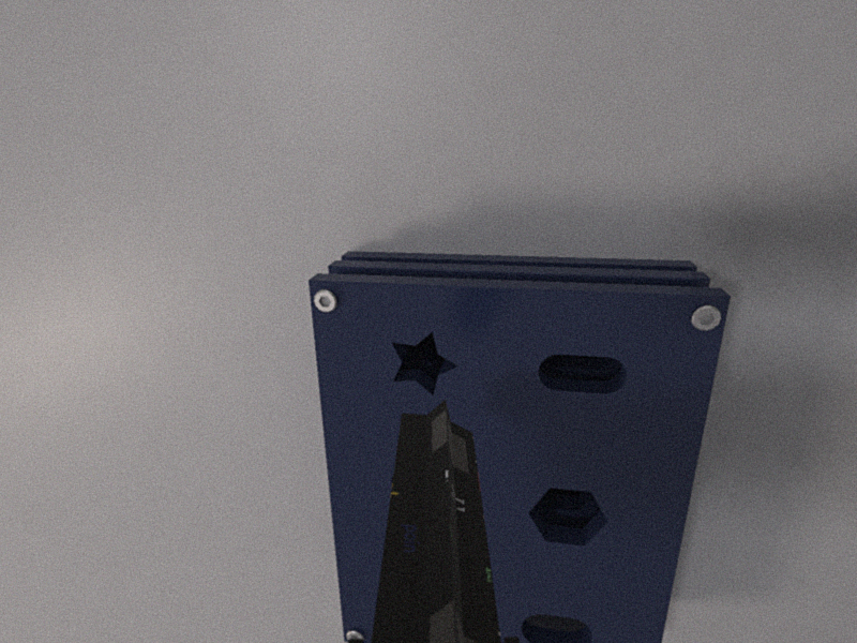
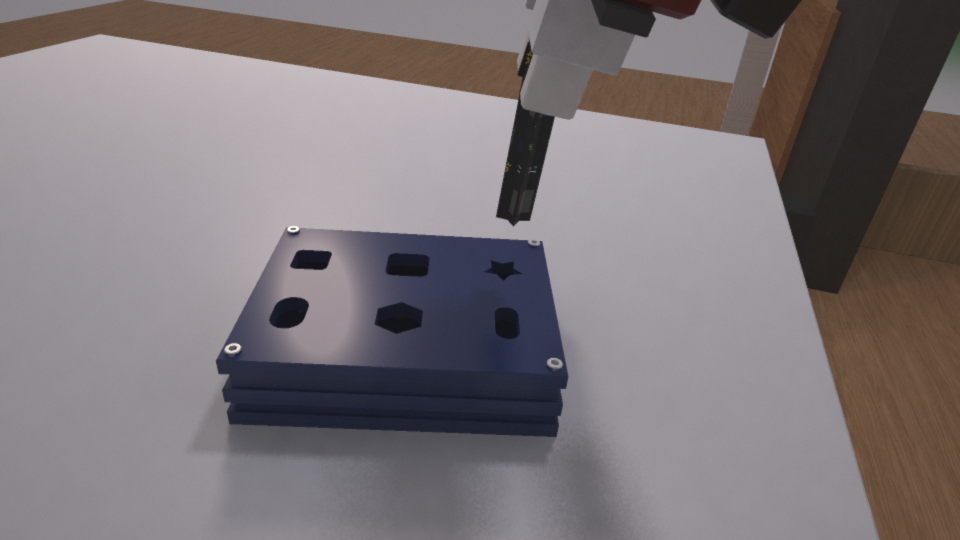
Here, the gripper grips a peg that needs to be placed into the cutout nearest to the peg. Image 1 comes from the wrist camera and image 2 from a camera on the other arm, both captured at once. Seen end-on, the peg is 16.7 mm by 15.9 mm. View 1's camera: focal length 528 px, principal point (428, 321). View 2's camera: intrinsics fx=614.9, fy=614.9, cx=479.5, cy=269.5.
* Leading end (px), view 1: (433, 433)
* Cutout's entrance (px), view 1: (421, 363)
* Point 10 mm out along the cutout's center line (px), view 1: (414, 379)
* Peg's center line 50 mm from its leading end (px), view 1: (432, 616)
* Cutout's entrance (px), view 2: (502, 269)
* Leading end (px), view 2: (512, 215)
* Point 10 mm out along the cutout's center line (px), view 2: (504, 253)
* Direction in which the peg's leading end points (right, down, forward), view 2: [-0.13, 0.74, 0.66]
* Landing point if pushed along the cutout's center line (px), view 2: (505, 280)
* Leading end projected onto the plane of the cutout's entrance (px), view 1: (455, 363)

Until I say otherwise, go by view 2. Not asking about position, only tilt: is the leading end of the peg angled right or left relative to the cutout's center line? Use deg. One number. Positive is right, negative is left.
-5

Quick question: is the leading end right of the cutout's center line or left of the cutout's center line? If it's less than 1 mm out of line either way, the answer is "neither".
Right

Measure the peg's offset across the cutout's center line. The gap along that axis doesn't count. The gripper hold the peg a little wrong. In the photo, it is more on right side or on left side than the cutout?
Right side

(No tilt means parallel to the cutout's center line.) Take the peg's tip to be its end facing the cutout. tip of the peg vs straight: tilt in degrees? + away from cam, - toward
+9°

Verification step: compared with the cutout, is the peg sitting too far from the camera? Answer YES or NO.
NO

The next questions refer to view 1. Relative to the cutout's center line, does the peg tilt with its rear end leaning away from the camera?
No

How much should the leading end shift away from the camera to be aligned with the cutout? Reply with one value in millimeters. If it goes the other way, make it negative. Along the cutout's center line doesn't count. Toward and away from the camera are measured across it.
4.2

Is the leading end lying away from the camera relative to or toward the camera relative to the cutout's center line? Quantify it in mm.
Toward, 4.2 mm
